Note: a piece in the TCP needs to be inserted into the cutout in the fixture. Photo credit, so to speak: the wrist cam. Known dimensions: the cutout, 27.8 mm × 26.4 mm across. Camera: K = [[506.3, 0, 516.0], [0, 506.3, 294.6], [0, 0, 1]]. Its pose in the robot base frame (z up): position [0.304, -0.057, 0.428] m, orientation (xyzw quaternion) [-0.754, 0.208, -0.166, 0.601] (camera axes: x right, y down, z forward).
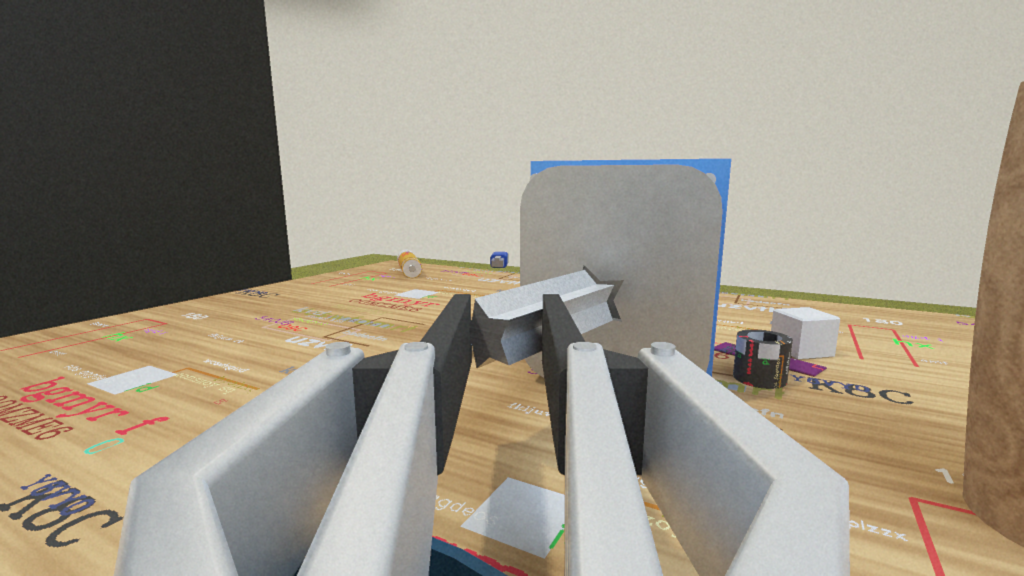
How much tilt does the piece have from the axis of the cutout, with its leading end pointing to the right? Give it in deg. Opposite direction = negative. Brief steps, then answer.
Leading end at (591, 299)
50 mm back along its center line: (508, 328)
If it were straight, that would be at (560, 335)
The difference has a component of 54.9 px to the left
At about 3.15 px/mm, that's 54.9 / 3.15 = 17.4 mm
Its rear end leans asin(17.4 / 50) = 20° that way, so its leading end points to the right
So: 20
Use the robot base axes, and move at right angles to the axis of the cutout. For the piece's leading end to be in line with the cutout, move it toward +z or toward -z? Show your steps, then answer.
Move to the right ≈ -1.1 mm, along [0.65, -0.76, 0.00]
Move toward the bottom of the picture ≈ 2.3 mm, along [0.00, 0.00, -1.00]
z: -1.1 × 0.0 + 2.3 × -1.0 = -2.3 mm
So: -z
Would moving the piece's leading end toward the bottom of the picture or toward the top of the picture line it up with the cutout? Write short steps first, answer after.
Leading end at (591, 299), cutout at (593, 298)
Gap along the axis ≈ 10.4 mm
Pushed straight in, it lands at (596, 293)
Its miss has a component of 5.6 px toward the top of the picture
Scale that way ≈ 2.39 px/mm
Offset = 5.6 / 2.39 = 2.3 mm
So: down
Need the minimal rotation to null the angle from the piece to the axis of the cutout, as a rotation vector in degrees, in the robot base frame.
[0, 0, 20]
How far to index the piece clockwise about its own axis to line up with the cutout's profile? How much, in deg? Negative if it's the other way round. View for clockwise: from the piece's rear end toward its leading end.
0
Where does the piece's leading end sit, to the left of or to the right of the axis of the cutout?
right
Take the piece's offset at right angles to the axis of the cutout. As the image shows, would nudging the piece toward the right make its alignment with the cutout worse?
Yes
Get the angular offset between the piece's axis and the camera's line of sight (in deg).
33°
